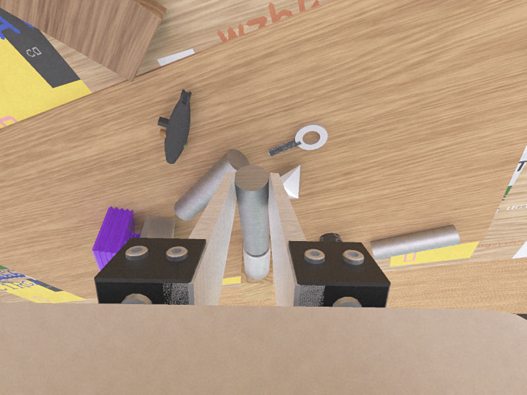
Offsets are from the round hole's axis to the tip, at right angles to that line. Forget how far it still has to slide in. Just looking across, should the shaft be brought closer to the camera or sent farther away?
farther away

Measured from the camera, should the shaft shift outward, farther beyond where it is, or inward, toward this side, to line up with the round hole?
Outward

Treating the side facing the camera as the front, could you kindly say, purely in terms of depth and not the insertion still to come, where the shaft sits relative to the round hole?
In front of it

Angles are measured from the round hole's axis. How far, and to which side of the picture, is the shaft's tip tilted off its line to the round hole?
2° to the right
